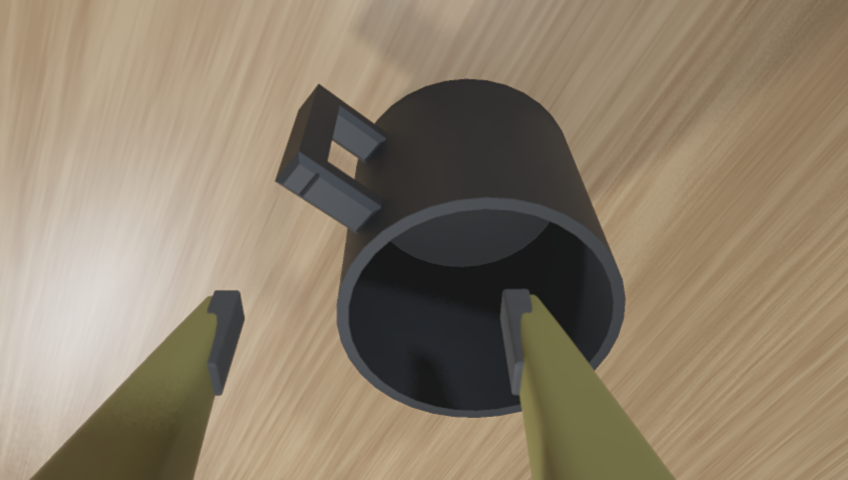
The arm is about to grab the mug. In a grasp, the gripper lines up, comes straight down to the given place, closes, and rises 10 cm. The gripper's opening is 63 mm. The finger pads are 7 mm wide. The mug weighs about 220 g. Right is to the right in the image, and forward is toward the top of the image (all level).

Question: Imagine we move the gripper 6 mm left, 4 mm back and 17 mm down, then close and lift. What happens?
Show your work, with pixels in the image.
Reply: Open fingertips: (234, 275) and (470, 275)
Their height above the table: 88 mm
Way in: clear.
Between the pads: nothing. They close 6 mm short of it.
Answer: The fingers miss it, and close on air.
